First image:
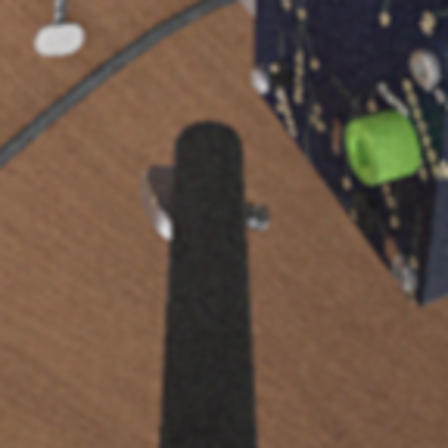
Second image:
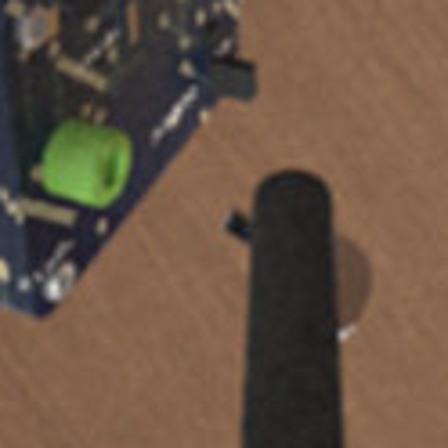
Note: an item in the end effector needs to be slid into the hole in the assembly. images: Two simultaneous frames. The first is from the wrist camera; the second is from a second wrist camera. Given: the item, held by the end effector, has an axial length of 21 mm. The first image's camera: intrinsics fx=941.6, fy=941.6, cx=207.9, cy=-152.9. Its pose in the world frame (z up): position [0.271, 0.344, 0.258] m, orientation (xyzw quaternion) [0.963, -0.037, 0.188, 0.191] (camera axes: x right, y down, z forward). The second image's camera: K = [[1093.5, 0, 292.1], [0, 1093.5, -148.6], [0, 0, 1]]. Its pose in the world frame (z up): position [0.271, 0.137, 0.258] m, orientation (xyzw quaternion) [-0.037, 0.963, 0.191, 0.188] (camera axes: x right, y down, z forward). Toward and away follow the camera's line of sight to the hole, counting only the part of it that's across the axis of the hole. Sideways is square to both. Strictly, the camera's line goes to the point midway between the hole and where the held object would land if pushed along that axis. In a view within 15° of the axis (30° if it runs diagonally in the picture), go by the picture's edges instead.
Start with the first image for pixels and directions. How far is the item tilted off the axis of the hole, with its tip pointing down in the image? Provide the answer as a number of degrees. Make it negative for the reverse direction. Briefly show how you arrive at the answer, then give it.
Tip at (263,217)
20 mm back along its center line: (151,199)
If it were straight, that would be at (140,255)
The difference has a component of 50.3 px up in the image
At about 7.26 px/mm, that's 50.3 / 7.26 = 6.9 mm
Its tail end leans asin(6.9 / 20) = 20° that way, so its tip points down in the image
Final answer: 20

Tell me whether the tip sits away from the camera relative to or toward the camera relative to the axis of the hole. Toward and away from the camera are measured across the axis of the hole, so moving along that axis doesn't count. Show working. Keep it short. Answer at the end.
The first image: tip at (263,217), hole at (360,153)
The second image: tip at (227,217), hole at (113,169)
Let g be the gap along the axis, d the offset away from the first image's camera, and s the offset downward in the first image
s ≈ 5.1 mm
In the first image it looks 17.4 mm out along the axis: 0.91 g + 0.42 d - 0.01 s = 17.4
In the second image it looks 2.0 mm across the axis (down is positive): -1.0 d - 0.01 s = 2.0
Solving: g = 20.1 mm, d = -2.1 mm
Final answer: toward

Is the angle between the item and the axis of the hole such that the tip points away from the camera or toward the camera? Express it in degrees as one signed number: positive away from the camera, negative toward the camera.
18

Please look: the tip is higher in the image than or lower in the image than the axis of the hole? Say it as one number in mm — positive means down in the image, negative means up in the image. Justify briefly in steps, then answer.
Tip at (263,217), hole at (360,153)
Gap along the axis ≈ 20.2 mm
Pushed straight in, it lands at (375,182)
Its miss has a component of 32.8 px down in the image
Scale that way ≈ 6.48 px/mm
Offset = 32.8 / 6.48 = 5.1 mm
Final answer: 5.1
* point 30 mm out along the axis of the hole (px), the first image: (192,202)
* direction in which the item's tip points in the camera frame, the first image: [0.84, 0.31, 0.44]
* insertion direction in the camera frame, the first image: [0.93, -0.14, 0.35]
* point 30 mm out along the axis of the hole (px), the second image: (311,224)
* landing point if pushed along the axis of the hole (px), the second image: (93,179)

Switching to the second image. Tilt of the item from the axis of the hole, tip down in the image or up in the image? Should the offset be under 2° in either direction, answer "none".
up
